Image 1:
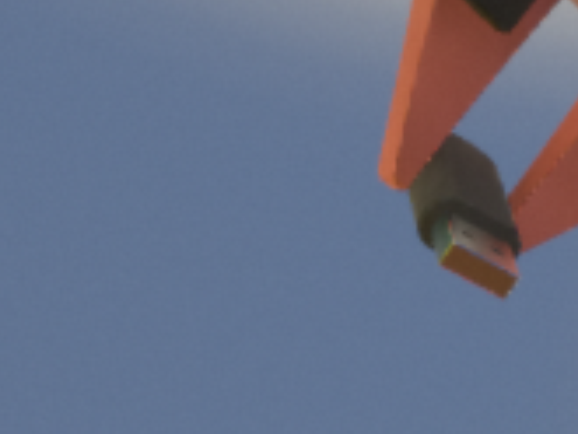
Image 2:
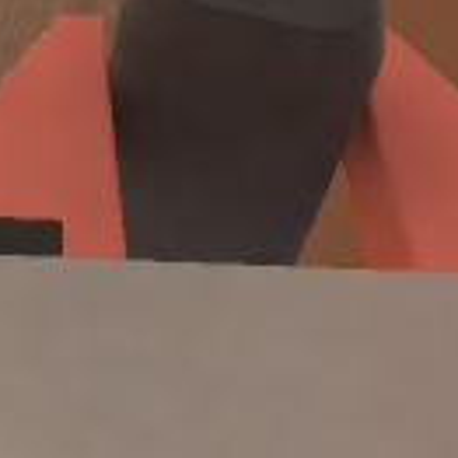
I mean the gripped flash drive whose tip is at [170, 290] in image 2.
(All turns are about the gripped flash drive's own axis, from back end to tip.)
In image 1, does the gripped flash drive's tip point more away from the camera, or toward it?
Toward
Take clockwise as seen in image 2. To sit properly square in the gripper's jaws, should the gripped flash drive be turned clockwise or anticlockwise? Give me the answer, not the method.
Anticlockwise
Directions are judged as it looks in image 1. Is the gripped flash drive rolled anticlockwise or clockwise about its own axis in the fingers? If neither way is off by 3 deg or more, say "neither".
Anticlockwise
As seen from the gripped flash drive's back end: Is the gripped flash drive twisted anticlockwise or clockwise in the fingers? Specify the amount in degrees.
Clockwise, 12 deg
